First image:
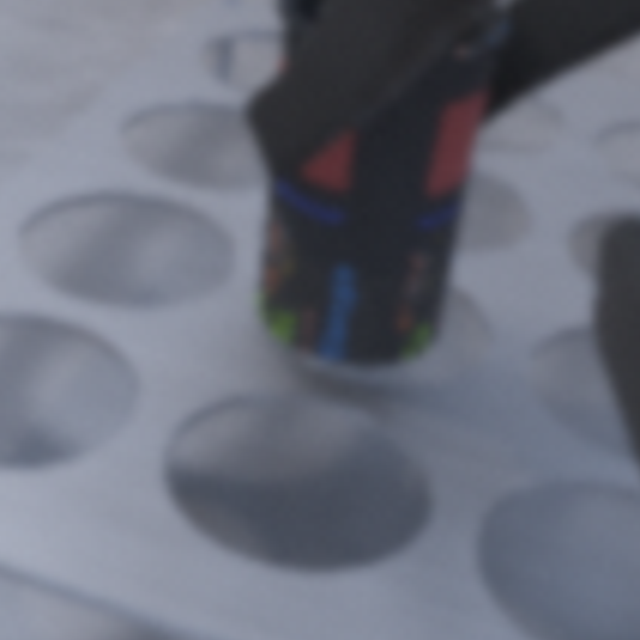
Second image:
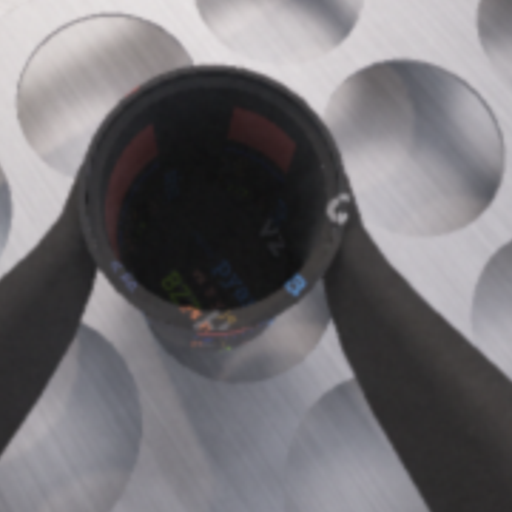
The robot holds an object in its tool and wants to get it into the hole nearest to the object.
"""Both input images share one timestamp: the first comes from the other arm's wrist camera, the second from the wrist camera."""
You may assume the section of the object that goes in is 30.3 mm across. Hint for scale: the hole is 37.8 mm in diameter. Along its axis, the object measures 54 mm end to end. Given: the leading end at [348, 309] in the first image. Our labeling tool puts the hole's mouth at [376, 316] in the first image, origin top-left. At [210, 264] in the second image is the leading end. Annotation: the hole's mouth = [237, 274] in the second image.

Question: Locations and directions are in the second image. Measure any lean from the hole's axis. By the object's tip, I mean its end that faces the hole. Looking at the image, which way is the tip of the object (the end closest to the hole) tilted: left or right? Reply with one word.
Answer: right

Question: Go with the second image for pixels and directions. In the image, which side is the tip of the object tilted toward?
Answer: Right
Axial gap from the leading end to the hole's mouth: 2.0 mm

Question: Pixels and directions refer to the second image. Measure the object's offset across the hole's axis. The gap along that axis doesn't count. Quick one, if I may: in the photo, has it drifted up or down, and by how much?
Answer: Up, 1.3 mm

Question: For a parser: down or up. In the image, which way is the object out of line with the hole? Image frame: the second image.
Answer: up
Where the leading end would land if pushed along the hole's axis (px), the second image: [210, 266]

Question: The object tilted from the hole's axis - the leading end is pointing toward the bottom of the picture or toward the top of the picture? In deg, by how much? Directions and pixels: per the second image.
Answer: Up, 1 deg

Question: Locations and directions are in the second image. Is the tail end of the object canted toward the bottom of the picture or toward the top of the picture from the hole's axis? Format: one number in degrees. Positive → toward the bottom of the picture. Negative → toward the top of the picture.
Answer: 1
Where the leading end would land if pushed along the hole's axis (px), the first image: [347, 320]
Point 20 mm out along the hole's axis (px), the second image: [245, 250]
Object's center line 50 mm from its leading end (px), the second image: [212, 195]
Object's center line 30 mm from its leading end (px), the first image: [372, 144]

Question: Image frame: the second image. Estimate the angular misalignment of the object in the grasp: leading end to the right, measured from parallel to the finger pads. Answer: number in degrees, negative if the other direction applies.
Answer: 0
